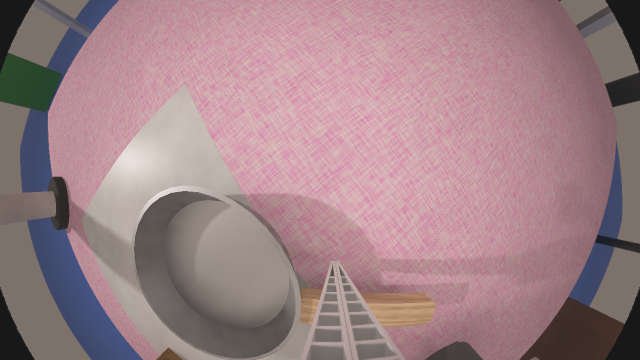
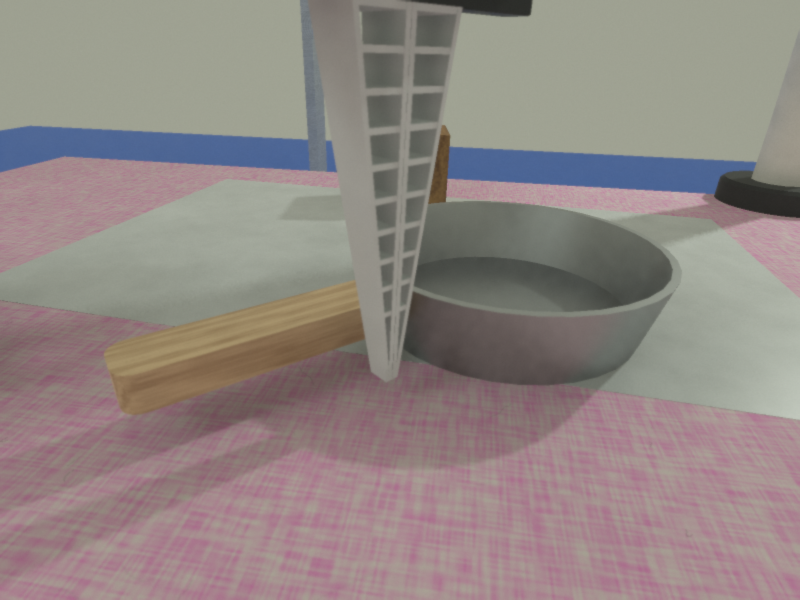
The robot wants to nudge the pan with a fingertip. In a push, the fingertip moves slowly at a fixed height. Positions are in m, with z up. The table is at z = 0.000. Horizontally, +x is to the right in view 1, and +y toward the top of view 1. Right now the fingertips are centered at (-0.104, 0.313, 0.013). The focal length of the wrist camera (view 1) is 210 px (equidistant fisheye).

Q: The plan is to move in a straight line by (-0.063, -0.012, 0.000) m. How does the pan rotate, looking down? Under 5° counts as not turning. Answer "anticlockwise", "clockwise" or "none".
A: none

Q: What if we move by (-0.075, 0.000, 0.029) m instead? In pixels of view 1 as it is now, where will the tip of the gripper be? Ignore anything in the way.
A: (214, 277)
